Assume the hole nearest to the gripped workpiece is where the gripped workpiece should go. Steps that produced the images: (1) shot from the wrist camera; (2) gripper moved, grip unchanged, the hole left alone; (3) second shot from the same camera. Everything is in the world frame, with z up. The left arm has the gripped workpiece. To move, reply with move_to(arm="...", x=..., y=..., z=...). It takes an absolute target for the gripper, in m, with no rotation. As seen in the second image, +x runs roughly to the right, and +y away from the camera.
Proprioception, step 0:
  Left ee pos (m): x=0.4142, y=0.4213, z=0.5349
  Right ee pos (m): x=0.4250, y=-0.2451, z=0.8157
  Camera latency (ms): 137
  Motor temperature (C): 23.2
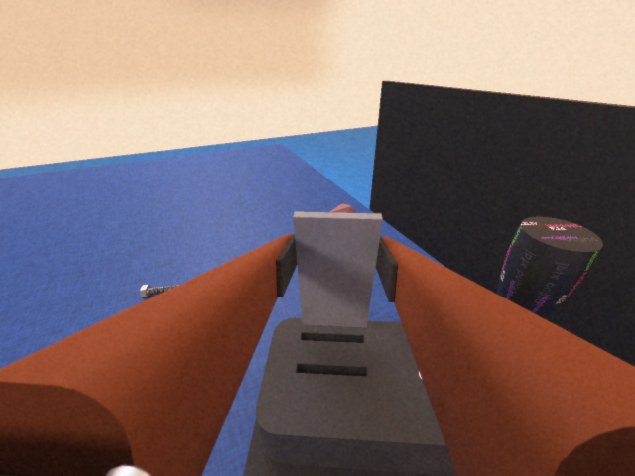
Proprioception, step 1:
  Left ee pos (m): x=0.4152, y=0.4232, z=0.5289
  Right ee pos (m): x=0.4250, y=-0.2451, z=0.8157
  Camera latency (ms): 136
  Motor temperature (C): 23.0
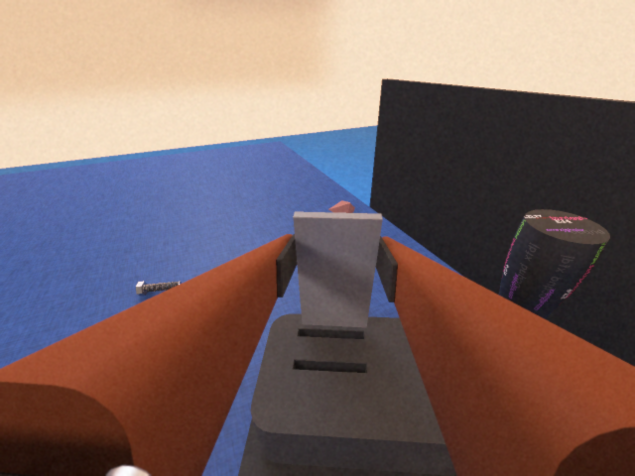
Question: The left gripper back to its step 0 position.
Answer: move_to(arm="left", x=0.4142, y=0.4213, z=0.5349)

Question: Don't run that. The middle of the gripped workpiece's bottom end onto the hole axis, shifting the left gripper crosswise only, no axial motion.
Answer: move_to(arm="left", x=0.4134, y=0.4194, z=0.5289)
